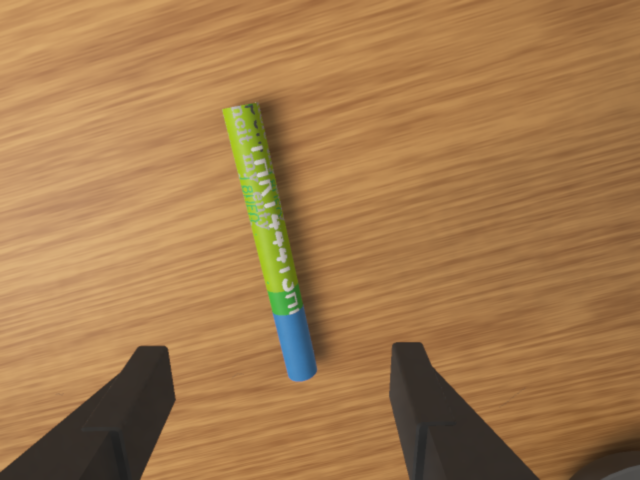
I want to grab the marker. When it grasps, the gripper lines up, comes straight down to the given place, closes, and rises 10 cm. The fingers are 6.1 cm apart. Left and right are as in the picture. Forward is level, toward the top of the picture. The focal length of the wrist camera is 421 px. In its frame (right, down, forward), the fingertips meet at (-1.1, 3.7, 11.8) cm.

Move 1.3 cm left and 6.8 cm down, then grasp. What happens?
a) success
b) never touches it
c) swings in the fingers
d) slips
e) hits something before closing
b

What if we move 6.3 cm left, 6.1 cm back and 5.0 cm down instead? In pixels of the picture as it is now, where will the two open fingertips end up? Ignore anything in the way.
(80, 419) and (219, 417)

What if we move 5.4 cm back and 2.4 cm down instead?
(209, 454) and (371, 451)

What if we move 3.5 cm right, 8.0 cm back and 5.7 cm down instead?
(304, 437) and (433, 435)
